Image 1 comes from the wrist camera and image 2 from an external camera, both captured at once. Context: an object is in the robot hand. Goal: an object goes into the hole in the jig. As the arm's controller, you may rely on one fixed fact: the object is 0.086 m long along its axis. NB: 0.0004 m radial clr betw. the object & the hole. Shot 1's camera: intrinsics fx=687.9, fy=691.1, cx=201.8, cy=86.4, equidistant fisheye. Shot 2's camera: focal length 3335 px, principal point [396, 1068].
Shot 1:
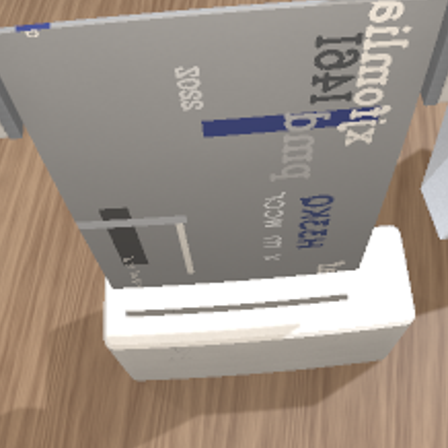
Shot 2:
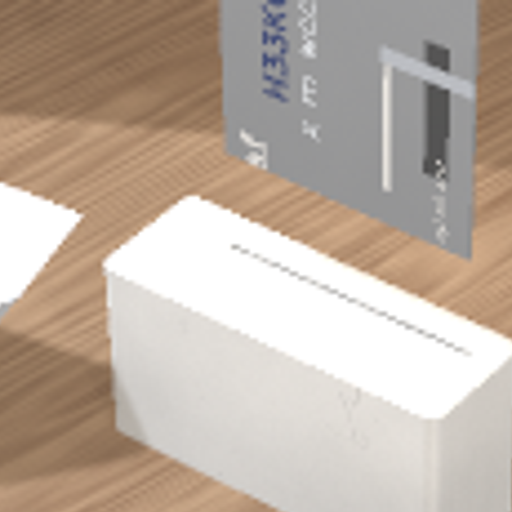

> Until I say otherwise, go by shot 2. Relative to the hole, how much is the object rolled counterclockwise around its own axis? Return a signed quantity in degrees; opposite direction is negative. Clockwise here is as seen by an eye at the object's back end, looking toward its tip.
0.0

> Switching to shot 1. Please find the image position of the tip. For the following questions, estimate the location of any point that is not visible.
[235, 279]

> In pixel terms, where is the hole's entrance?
[237, 307]

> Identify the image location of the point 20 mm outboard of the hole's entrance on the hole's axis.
[234, 279]

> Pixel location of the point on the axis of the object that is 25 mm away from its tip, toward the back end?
[232, 234]

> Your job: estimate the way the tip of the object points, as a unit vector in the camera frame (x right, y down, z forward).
[0.07, 0.58, 0.81]

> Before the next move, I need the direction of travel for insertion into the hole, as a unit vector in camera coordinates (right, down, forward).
[0.07, 0.58, 0.81]

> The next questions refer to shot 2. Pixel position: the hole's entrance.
[347, 298]

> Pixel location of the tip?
[346, 205]

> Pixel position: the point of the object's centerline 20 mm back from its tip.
[346, 107]

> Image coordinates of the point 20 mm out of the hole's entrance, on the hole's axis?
[347, 205]

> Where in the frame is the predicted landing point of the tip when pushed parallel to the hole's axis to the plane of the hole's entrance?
[347, 298]

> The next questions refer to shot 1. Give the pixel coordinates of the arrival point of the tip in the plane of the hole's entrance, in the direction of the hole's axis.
[237, 307]
